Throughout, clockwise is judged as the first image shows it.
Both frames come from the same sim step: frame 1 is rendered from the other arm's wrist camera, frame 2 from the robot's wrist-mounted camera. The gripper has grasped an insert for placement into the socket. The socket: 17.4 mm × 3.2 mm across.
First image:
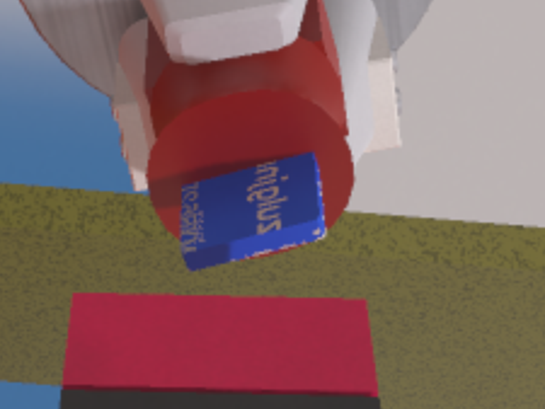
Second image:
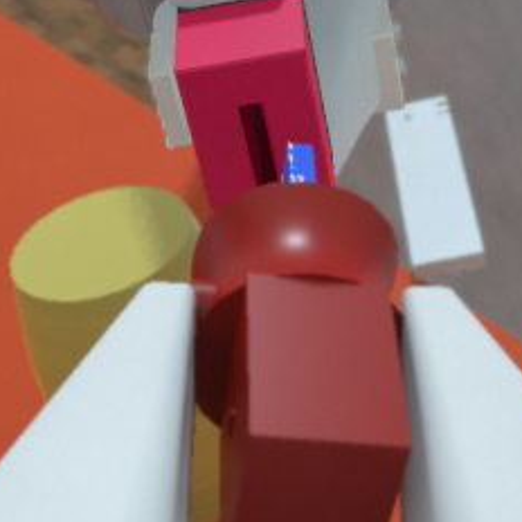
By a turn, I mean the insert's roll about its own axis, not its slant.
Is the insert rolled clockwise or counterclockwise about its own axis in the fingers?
counterclockwise
